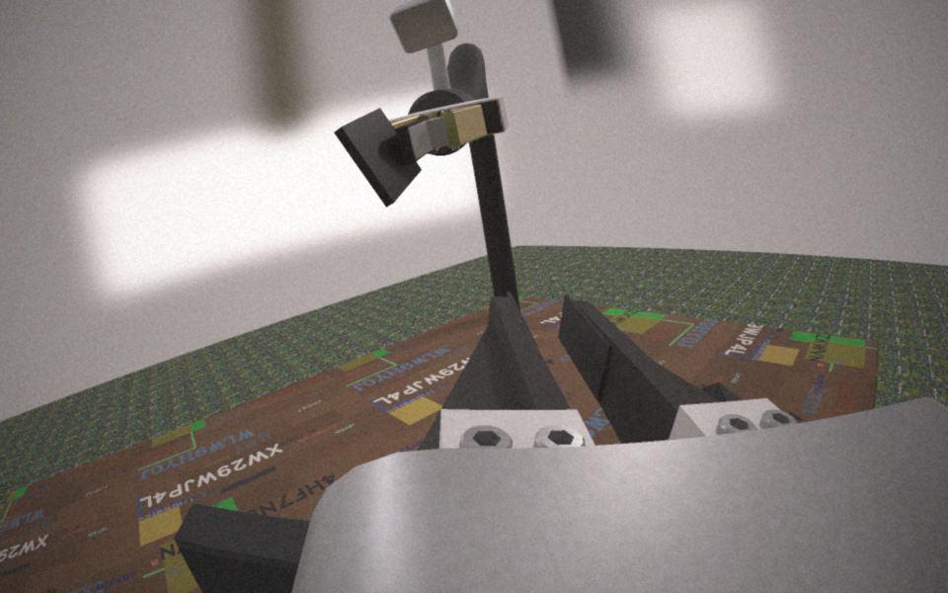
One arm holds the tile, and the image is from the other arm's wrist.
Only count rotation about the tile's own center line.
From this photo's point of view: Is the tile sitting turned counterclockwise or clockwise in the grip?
Counterclockwise

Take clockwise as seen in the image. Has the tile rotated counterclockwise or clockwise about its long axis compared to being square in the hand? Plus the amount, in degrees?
Counterclockwise, 19.5°
